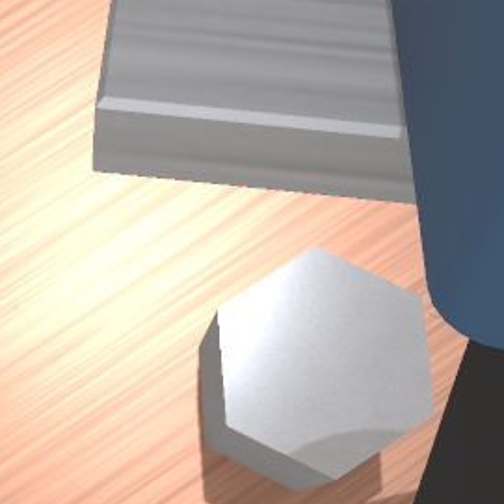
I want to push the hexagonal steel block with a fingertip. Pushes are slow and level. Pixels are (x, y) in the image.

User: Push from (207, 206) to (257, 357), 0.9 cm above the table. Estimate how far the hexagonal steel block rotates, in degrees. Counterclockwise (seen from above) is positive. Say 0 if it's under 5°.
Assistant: 11
